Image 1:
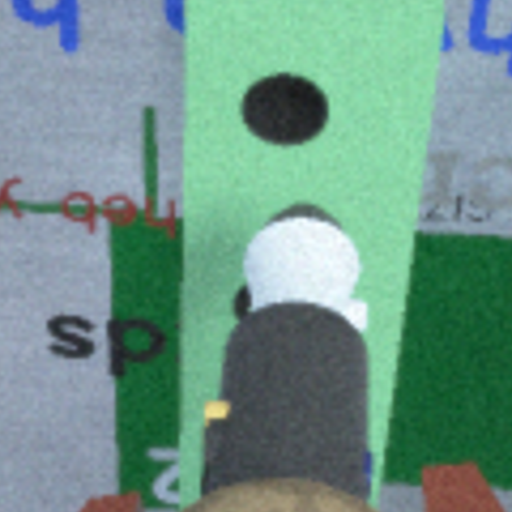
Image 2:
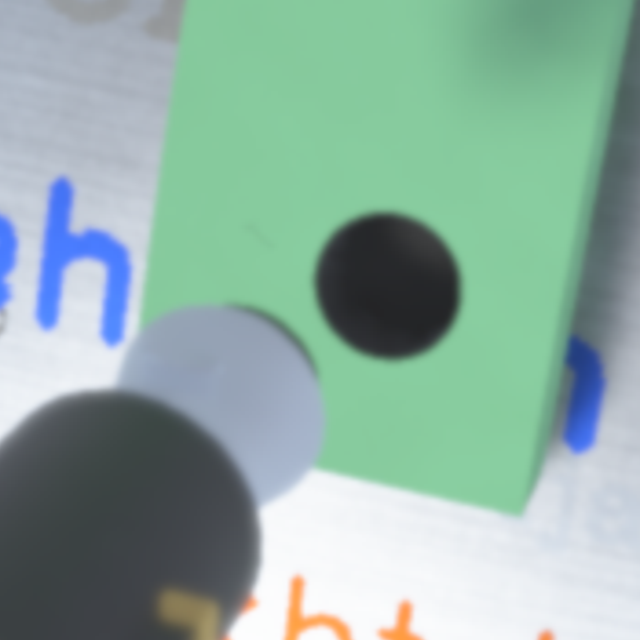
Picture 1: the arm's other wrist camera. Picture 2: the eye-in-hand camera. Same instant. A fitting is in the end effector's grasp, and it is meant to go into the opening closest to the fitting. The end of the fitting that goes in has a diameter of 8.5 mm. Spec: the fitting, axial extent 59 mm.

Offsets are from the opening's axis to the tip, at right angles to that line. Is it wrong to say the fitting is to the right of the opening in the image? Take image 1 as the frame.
No

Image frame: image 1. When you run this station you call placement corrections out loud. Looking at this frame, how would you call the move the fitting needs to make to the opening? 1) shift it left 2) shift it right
1

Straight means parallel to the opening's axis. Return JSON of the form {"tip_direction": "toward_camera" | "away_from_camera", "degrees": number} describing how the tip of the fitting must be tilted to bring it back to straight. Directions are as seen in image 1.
{"tip_direction": "toward_camera", "degrees": 5.0}

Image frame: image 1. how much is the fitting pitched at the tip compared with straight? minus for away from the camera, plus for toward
-5.0°
